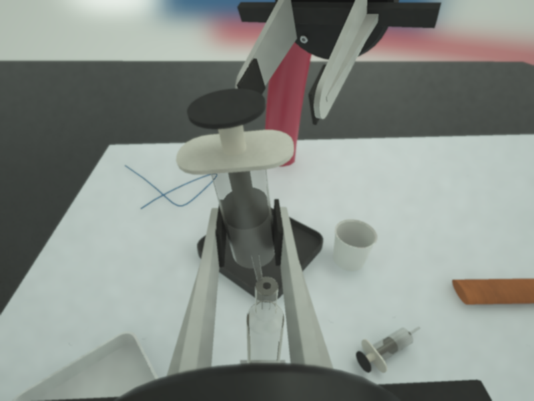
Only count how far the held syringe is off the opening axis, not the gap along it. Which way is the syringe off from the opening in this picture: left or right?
left
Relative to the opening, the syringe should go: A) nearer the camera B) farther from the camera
A
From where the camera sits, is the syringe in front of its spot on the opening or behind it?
behind
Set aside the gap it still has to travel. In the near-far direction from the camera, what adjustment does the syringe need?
Move it nearer the camera.
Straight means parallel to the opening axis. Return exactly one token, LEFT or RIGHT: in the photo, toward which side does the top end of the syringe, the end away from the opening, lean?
LEFT
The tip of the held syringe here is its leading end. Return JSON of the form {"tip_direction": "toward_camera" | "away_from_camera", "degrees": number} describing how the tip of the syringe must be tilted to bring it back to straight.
{"tip_direction": "toward_camera", "degrees": 5}
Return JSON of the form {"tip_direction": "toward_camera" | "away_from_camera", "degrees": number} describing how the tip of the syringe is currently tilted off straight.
{"tip_direction": "away_from_camera", "degrees": 5}
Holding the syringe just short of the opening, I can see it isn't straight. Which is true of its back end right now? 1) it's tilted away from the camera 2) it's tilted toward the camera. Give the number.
2
